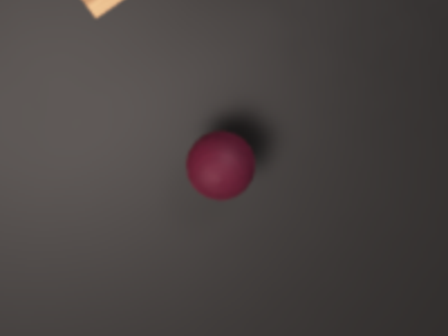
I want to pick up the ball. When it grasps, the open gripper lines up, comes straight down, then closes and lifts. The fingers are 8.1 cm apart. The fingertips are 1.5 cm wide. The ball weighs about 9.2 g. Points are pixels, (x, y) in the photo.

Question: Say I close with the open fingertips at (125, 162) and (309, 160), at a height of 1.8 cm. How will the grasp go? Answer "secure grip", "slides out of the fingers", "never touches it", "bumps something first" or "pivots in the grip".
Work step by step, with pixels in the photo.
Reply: Way in: clear.
The fingers overlap it by 1.3 cm from their tips.
Width at the pads: 2.9 cm
Once gripped, the pads press on it about 10° from head-on.
Weight: about 9.2 g
Center of mass: (220, 165), 0.3 cm horizontally from the middle of where it's gripped
The pads can hold that.
Answer: secure grip
